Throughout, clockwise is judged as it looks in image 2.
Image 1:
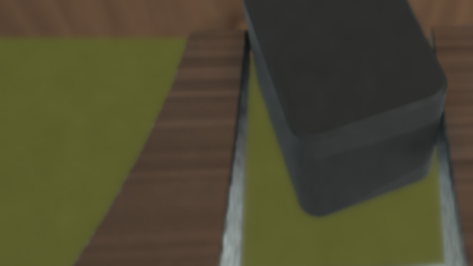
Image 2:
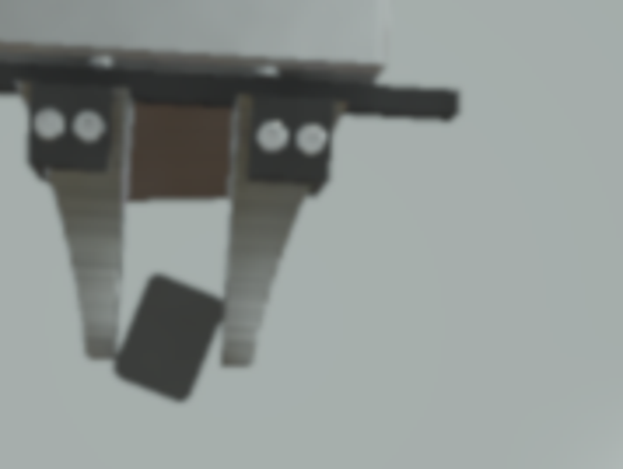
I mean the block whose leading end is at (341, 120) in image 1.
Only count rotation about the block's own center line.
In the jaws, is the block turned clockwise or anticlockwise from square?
Clockwise
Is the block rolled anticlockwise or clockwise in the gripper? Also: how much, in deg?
18.7° clockwise
